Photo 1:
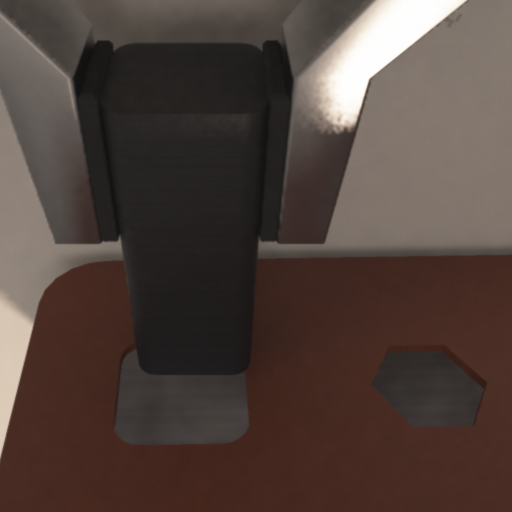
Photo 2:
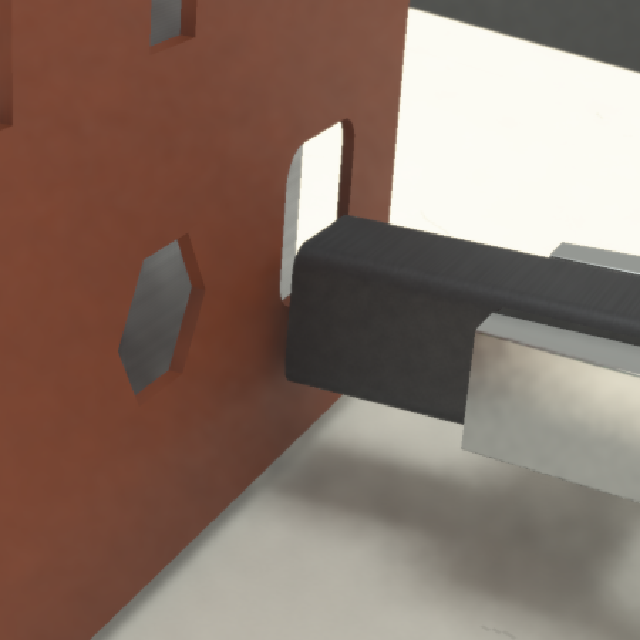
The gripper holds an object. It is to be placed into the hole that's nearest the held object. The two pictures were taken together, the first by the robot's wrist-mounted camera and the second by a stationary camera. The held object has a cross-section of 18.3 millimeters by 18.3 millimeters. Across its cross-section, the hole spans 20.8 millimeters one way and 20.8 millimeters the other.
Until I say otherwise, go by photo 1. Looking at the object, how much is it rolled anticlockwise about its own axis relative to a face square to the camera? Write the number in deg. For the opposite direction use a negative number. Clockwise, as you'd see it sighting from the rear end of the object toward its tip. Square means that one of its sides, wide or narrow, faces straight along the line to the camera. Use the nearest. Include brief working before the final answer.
Across its tip, its midline runs from (141, 332) to (248, 332)
Square to the camera, that would run from (141, 334) to (248, 330)
So it's rolled about 3° clockwise
=> -3
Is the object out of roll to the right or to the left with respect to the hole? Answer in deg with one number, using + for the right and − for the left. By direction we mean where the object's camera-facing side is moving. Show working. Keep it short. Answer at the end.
Across its tip, its midline runs from (141, 332) to (248, 332)
Matched to the hole, that would run from (141, 333) to (248, 331)
So it's rolled about 1° to the left
=> -1
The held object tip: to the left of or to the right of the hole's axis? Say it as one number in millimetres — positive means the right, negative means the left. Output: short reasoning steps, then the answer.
Tip at (195, 332), hole at (182, 387)
Gap along the axis ≈ 1.7 mm
Pushed straight in, it lands at (195, 339)
Its miss has a component of 15.6 px to the right
Scale that way ≈ 6.02 px/mm
Offset = 15.6 / 6.02 = 2.6 mm
=> 2.6
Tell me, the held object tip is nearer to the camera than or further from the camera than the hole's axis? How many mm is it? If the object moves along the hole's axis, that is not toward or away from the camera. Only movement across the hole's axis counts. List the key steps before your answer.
Photo 1: tip at (195, 332), hole at (182, 387)
Photo 2: tip at (318, 296), hole at (318, 211)
Let g be the gap along the axis, d the offset away from photo 1's camera, and s the offset to the right in photo 1
s ≈ 2.6 mm
In photo 1 it looks 9.2 mm out along the axis: 0.6 g + 0.8 d - 0.02 s = 9.2
In photo 2 it looks 2.2 mm out along the axis: 0.93 g + 0.14 d - 0.33 s = 2.2
Solving: g = 1.7 mm, d = 10.3 mm
=> further, 10.3 mm
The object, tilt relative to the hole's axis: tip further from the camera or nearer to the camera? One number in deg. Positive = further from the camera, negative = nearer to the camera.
0
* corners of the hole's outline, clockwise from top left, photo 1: (122, 340), (243, 338), (251, 442), (110, 445)
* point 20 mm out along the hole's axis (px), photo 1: (176, 299)
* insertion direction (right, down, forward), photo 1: [0.00, 0.68, 0.73]
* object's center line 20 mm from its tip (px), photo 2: (469, 331)
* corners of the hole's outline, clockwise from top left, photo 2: (288, 152), (356, 111), (344, 263), (278, 316)
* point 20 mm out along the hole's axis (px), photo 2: (470, 243)
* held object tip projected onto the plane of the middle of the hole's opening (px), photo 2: (306, 293)
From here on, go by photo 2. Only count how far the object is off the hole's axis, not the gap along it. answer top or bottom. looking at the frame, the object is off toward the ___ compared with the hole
bottom
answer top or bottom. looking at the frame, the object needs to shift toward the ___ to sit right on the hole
top
